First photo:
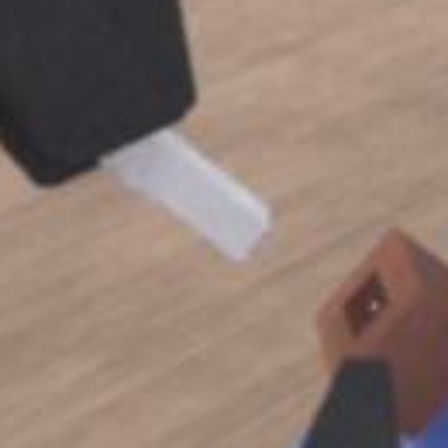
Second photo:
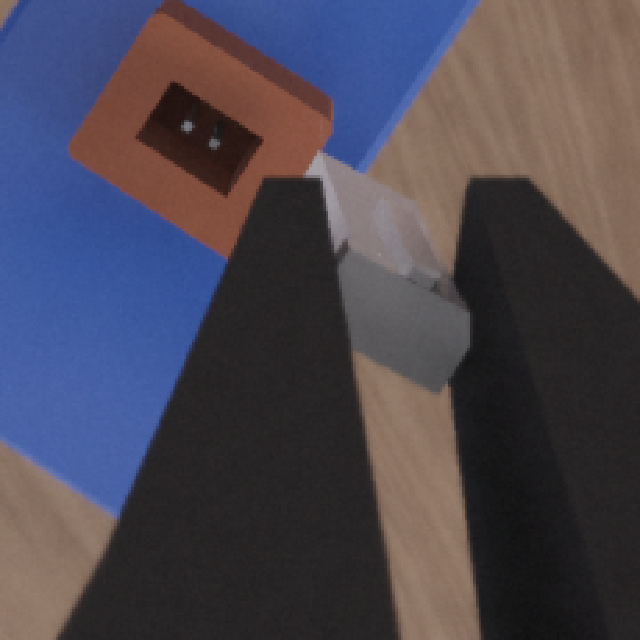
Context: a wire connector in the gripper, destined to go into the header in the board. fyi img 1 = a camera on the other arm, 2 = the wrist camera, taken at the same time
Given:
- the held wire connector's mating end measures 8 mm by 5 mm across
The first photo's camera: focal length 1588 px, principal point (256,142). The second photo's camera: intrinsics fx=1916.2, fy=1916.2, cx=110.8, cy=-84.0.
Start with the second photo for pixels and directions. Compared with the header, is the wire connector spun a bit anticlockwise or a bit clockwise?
anticlockwise
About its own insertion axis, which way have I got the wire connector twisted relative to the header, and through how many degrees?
Counterclockwise, through 3 degrees.
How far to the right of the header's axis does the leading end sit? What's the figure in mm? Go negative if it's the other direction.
12
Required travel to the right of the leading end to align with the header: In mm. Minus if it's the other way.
-12
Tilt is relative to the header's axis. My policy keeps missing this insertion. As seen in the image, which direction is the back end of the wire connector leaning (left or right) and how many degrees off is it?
Right, 7 degrees
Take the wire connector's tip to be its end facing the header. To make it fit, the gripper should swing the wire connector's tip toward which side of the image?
Right
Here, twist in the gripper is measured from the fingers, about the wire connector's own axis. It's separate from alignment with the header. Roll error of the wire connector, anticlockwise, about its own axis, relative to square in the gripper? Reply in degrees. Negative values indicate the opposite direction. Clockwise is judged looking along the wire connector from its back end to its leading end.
-29
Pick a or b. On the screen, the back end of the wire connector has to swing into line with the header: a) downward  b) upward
b
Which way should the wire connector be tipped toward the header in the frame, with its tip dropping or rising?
dropping
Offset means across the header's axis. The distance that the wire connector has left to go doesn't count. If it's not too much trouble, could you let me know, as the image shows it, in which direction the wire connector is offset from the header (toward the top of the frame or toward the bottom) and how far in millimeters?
Toward the bottom of the frame, 3 mm
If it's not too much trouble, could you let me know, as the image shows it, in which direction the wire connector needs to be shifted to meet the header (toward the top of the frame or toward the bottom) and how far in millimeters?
Toward the top of the frame, 3 mm
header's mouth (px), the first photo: (364,303)
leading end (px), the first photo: (256,236)
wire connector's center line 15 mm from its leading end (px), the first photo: (147,151)
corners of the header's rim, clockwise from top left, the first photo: (375,267), (388,302), (353,342), (342,305)
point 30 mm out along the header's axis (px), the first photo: (133,137)
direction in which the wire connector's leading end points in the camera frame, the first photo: [0.77, 0.62, 0.13]
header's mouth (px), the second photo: (199,138)
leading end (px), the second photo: (349,204)
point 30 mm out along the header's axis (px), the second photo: (161,231)
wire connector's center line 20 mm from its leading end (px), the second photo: (387,303)
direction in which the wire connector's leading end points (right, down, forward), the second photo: [0.00, -0.16, 0.99]
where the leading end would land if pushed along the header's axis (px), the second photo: (349,174)
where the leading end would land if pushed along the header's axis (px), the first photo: (326,286)
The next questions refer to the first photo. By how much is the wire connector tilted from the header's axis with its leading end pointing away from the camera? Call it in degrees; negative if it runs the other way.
-8
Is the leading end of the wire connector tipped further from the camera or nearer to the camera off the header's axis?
nearer
